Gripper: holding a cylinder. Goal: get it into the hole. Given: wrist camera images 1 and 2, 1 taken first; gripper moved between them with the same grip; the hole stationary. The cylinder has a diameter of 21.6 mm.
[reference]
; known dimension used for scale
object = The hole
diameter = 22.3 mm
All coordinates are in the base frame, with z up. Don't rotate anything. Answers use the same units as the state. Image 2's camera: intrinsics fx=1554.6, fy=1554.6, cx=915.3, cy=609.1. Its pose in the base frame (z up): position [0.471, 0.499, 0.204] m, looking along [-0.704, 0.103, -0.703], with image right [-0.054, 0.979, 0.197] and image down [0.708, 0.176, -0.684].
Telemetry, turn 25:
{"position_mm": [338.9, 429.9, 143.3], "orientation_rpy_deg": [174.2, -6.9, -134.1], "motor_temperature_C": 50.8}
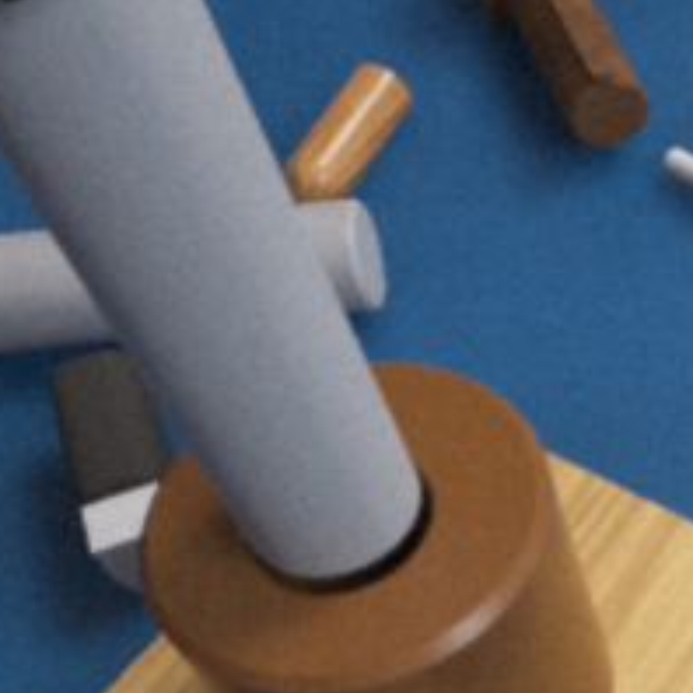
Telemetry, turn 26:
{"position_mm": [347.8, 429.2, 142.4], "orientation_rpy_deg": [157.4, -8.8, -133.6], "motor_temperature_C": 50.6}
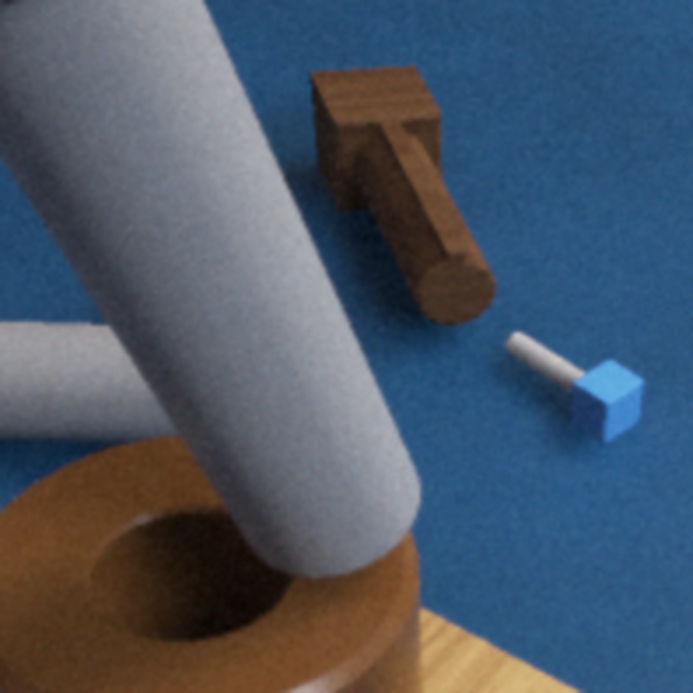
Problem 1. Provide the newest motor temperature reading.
50.6 C
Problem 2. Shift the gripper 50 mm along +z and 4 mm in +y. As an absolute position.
[347.8, 433.2, 192.4]
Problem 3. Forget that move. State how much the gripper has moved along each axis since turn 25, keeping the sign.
[8.9, -0.7, -0.9]
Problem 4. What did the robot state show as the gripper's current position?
[347.8, 429.2, 142.4]
